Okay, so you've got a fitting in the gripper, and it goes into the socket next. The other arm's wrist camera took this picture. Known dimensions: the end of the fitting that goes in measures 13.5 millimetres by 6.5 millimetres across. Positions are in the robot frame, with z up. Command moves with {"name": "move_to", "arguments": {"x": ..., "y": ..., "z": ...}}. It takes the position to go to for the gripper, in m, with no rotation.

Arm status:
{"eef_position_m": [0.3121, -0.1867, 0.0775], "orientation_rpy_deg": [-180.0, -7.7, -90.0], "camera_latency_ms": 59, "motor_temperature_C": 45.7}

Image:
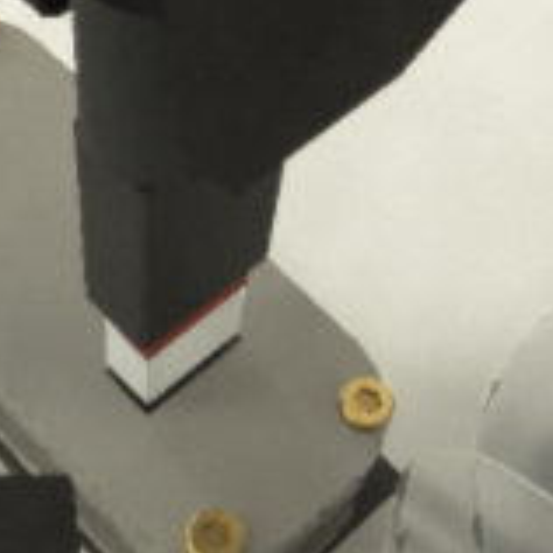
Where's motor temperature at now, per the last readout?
45.7 C
